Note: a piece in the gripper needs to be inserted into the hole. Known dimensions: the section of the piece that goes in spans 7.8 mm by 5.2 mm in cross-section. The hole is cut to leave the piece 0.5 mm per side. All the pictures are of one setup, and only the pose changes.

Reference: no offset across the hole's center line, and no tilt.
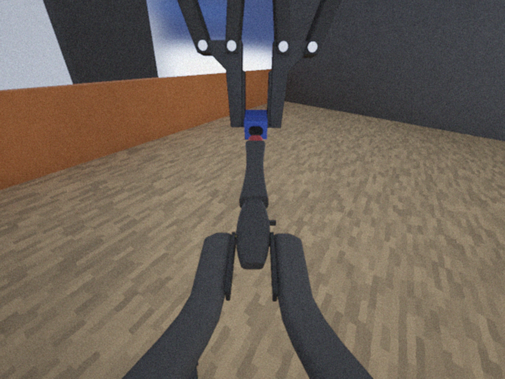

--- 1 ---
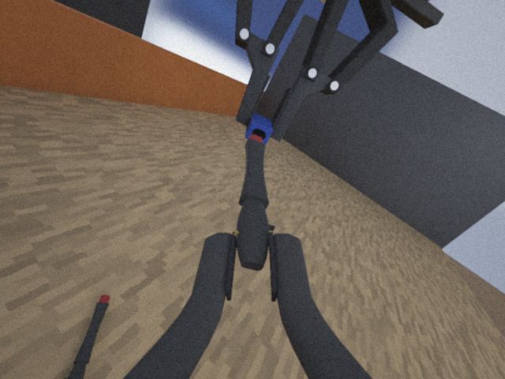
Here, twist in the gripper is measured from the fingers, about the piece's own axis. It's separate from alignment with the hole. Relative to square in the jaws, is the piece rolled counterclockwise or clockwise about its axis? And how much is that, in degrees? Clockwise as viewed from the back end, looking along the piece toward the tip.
clockwise, 21.3°
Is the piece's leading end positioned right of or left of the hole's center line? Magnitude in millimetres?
left, 2.0 mm
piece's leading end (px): [255, 139]
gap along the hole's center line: 12.6 mm

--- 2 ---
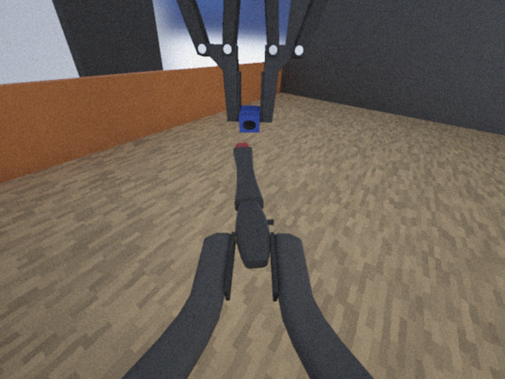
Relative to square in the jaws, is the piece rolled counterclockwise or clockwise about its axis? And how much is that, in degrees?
counterclockwise, 0.2°
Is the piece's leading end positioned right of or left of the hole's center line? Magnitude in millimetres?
left, 2.1 mm
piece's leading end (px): [242, 146]
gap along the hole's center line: 30.2 mm

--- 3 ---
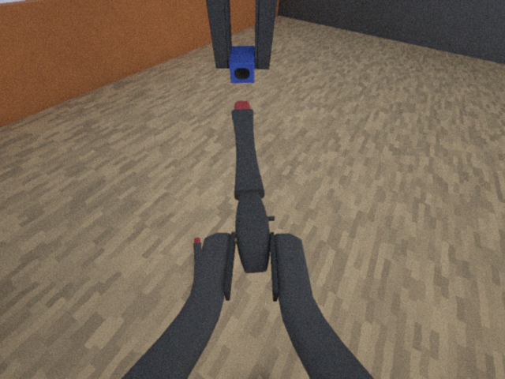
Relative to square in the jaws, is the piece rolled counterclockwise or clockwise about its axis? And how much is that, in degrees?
0.0°
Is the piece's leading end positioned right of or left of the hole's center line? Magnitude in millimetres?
right, 1.3 mm
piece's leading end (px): [241, 105]
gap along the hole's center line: 29.4 mm

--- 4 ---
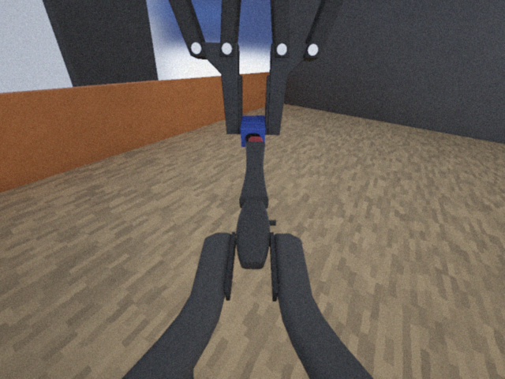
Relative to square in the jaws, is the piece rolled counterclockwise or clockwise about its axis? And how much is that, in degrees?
0.0°
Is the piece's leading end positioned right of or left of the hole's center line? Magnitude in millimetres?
right, 1.5 mm
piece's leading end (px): [255, 140]
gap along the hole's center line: 2.8 mm

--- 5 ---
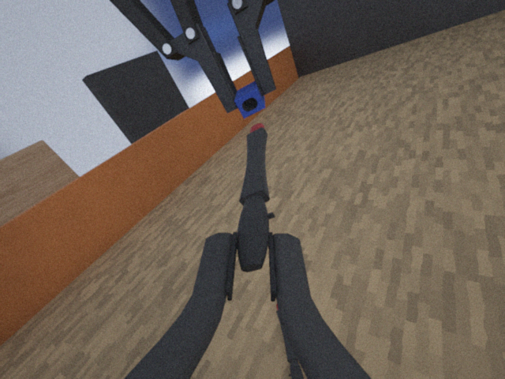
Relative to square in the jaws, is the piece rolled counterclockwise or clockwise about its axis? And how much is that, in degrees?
counterclockwise, 30.0°
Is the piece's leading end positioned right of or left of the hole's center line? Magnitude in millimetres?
right, 4.7 mm
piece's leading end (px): [257, 128]
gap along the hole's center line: 12.2 mm

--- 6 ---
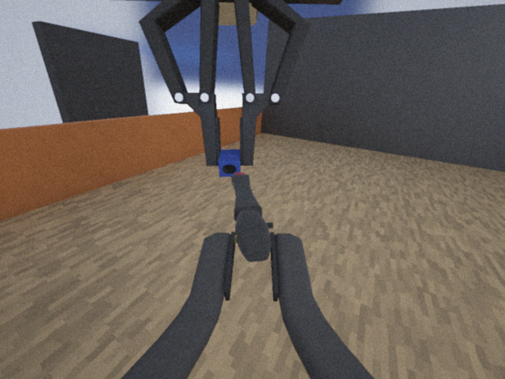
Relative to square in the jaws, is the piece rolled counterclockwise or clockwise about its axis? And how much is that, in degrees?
counterclockwise, 1.3°
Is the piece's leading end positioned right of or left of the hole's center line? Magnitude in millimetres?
right, 6.8 mm
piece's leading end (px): [239, 176]
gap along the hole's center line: 11.8 mm

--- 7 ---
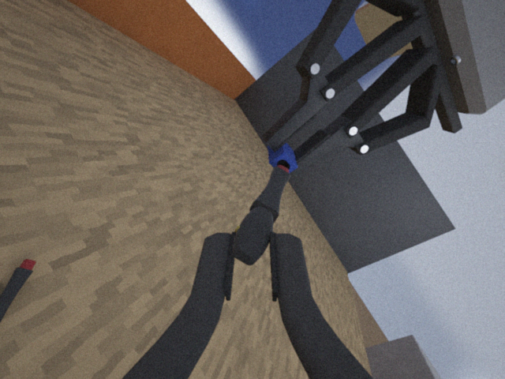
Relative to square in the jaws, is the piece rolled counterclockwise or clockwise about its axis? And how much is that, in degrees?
clockwise, 26.0°
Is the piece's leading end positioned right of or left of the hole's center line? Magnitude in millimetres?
left, 1.0 mm
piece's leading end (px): [282, 170]
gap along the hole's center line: 3.5 mm
